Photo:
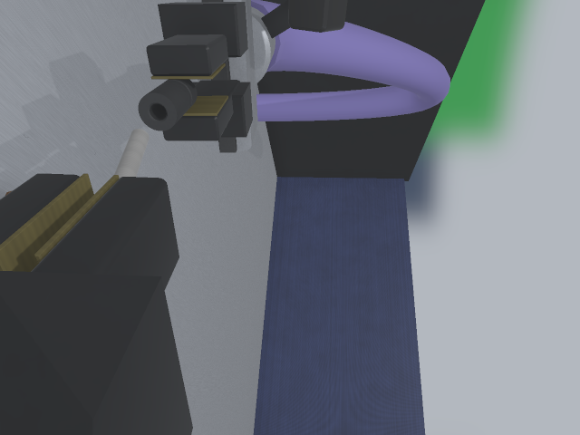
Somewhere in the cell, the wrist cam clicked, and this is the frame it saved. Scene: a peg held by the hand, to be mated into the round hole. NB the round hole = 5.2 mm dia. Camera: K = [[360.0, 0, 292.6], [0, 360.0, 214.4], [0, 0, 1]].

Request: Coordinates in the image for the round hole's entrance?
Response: [157, 112]
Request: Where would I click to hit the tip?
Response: [140, 136]
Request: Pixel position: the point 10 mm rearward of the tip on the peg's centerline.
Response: [132, 156]
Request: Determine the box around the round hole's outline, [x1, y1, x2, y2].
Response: [149, 104, 166, 120]
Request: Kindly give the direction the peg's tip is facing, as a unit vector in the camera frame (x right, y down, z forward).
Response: [-0.10, -0.69, 0.71]
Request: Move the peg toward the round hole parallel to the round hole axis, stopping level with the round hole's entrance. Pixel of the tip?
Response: [157, 119]
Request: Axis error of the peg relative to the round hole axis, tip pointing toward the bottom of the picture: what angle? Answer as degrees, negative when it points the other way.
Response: -12
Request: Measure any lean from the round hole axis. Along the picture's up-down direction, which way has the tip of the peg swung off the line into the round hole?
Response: Upward
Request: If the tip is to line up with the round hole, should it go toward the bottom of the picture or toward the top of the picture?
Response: up
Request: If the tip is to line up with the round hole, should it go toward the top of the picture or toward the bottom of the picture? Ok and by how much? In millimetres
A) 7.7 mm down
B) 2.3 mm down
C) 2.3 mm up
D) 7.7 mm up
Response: C
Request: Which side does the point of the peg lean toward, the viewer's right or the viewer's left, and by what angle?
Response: The viewer's left, 6°
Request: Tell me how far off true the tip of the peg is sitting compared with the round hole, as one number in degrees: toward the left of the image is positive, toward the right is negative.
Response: 6°
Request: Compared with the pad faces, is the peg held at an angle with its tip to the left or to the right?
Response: left
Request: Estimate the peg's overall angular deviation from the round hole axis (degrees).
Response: 14
